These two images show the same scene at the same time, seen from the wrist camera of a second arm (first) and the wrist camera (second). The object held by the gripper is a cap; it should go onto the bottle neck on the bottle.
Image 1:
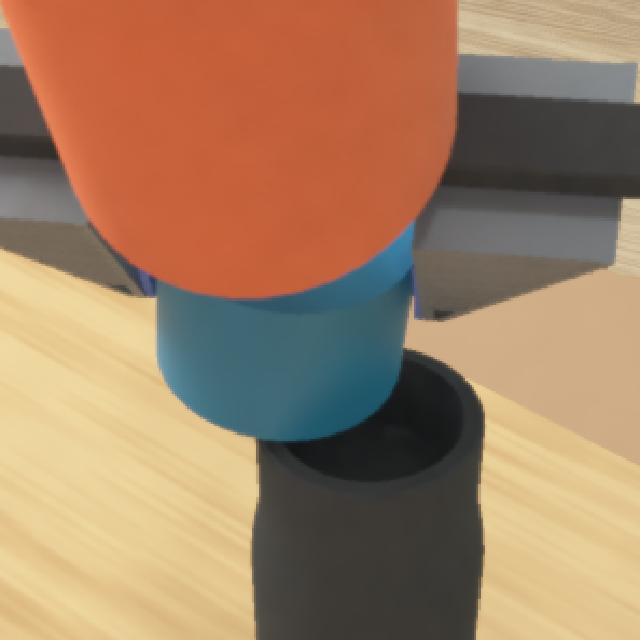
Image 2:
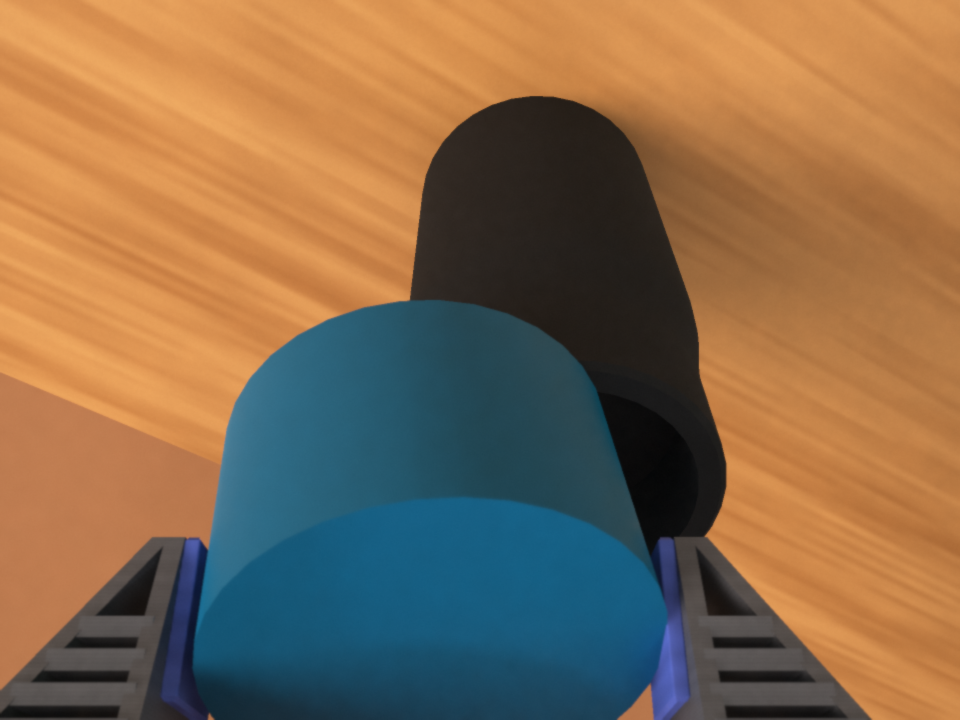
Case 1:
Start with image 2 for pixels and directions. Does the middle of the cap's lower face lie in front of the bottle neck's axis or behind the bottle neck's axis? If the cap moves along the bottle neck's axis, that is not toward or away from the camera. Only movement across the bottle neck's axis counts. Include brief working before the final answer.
Image 2: leading end at (418, 455), bottle neck at (566, 496)
Image 1: leading end at (278, 351), bottle neck at (369, 416)
Let g be the gap along the axis, d the offset away from image 2's camera, and s the offset to the right in image 2
s ≈ -18.9 mm
In image 2 it looks -6.8 mm out along the axis: 0.68 g + 0.73 d + 0.08 s = -6.8
In image 1 it looks 11.9 mm out along the axis: 0.75 g - 0.66 d - 0.07 s = 11.9
Solving: g = 4.2 mm, d = -11.2 mm
Answer: In front
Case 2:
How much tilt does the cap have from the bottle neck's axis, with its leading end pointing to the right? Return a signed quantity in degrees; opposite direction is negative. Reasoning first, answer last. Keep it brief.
Leading end at (418, 455)
30 mm back along its center line: (436, 661)
If it were straight, that would be at (402, 652)
The difference has a component of 32.1 px to the right
At about 10.09 px/mm, that's 32.1 / 10.09 = 3.2 mm
Its tail end leans asin(3.2 / 30) = 6° that way, so its leading end points to the left
Answer: -6
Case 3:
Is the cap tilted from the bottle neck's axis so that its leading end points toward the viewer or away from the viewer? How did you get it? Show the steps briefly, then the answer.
If it were straight, the cap would be seen about 40° from end-on
It's seen about 43° from end-on
Its tail end leans 43 - 40 = 3° away from the viewer, so its leading end points toward the viewer
Answer: Toward
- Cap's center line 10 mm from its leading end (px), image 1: (282, 311)
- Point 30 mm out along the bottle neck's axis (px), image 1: (372, 281)
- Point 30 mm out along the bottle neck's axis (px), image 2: (586, 684)
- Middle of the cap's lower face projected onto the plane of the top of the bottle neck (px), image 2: (420, 433)
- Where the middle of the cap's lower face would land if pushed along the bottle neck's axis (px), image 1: (279, 369)
